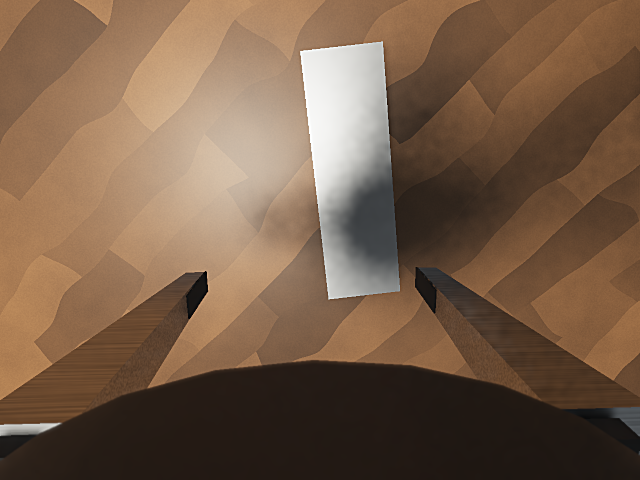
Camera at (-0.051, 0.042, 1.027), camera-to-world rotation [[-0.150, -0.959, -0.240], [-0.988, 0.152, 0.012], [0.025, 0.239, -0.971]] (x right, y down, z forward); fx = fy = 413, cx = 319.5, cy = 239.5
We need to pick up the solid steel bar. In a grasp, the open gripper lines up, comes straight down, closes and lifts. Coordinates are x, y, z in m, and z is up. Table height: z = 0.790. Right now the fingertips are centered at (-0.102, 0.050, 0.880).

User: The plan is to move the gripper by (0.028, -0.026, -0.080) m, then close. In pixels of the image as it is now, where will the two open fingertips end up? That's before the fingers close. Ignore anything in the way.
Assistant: (279, 175) and (421, 173)

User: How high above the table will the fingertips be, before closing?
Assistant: 0.010 m

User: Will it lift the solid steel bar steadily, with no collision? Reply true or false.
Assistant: true
